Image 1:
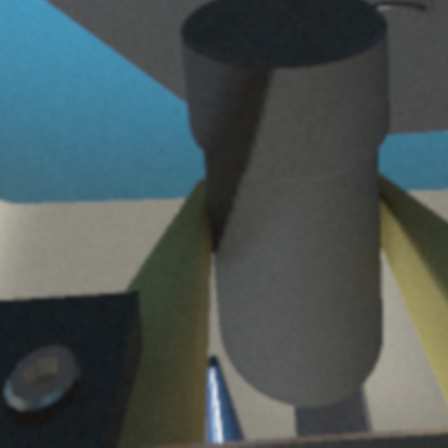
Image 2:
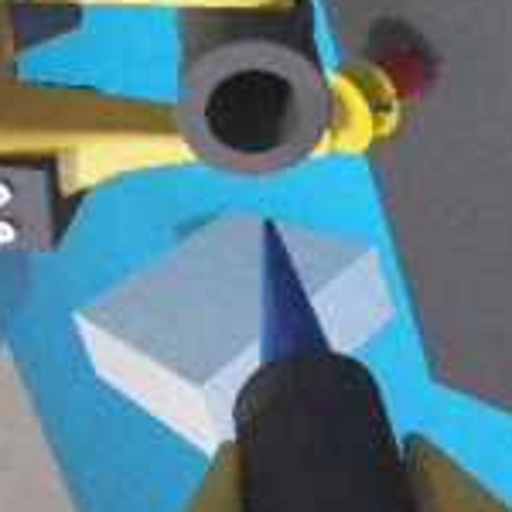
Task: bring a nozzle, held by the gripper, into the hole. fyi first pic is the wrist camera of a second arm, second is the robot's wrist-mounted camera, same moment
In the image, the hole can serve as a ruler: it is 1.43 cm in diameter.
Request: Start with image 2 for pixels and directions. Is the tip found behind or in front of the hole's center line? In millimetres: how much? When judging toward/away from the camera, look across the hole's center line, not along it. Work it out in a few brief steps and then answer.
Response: Image 2: tip at [267, 224], hole at [253, 112]
Image 1: tip at [213, 361], hole at [299, 317]
Let g be the gap along the axis, d the offset away from image 2's camera, and s the offset to the right in image 2
s ≈ 0.5 mm
In image 2 it looks 16.1 mm out along the axis: 0.5 g + 0.87 d = 16.1
In image 1 it looks 5.4 mm out along the axis: 0.66 g - 0.01 d - 0.75 s = 5.4
Solving: g = 9.0 mm, d = 13.4 mm
So: 13.4 mm behind
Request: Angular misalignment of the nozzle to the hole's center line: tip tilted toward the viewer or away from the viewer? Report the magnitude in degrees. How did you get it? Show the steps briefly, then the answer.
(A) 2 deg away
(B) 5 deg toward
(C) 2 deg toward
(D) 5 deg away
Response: If it were straight, the nozzle would be seen about 38° from end-on
It's seen about 36° from end-on
Its tail end leans 38 - 36 = 2° toward the viewer, so its tip points away from the viewer
So: A
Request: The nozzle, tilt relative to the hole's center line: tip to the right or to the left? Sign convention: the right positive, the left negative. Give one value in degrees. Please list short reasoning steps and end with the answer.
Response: Tip at [267, 224]
30 mm back along its center line: [303, 391]
If it were straight, that would be at [285, 400]
The difference has a component of 18.9 px to the right
At about 9.28 px/mm, that's 18.9 / 9.28 = 2.0 mm
Its tail end leans asin(2.0 / 30) = 4° that way, so its tip points to the left
So: -4
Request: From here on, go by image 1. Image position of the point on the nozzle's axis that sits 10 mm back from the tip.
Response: [220, 410]
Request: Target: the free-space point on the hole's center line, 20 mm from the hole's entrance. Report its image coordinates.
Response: [306, 429]
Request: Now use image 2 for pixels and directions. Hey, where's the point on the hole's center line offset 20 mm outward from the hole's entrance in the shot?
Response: [261, 193]
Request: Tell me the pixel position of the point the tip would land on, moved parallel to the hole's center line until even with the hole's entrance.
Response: [264, 187]
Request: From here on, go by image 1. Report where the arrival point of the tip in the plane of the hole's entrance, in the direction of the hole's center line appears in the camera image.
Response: [208, 312]
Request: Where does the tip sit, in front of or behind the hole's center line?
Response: Behind
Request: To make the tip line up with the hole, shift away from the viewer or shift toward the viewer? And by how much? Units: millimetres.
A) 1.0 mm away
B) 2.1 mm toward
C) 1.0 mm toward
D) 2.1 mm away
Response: B
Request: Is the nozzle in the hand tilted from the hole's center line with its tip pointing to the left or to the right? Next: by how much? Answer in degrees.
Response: 2 deg left
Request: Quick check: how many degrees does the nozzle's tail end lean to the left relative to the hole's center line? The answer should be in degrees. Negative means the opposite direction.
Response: -2
